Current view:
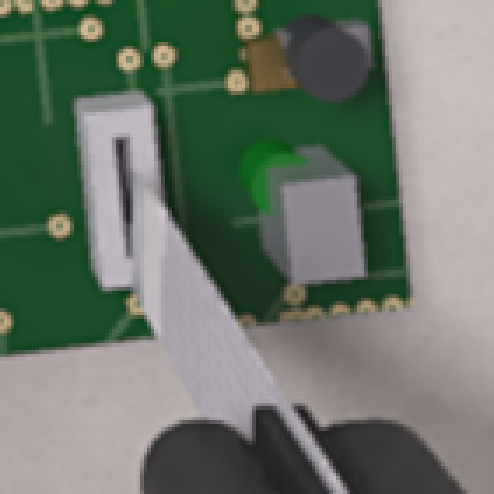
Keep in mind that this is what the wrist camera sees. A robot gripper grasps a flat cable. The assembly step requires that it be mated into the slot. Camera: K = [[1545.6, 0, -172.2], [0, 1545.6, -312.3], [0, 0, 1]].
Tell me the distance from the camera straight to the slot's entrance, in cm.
14.4 cm
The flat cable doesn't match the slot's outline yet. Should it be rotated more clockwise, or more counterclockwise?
It should be rotated more counterclockwise.
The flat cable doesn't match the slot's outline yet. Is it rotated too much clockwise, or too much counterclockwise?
It's rotated too much clockwise.
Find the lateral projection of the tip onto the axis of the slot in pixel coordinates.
(135, 209)
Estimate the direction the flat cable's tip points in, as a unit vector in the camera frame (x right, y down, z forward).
[-0.02, -0.04, 1.00]
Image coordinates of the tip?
(135, 228)
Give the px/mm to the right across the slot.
11.4
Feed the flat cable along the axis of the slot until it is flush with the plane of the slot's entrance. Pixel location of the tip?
(128, 217)
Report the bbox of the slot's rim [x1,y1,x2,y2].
[115, 137, 142, 260]
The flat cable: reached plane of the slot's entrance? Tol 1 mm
no
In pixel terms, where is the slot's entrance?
(129, 199)
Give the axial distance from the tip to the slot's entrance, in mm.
3
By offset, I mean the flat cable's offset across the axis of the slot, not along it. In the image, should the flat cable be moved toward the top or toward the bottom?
Top
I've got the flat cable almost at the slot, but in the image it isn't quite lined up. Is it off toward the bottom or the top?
bottom
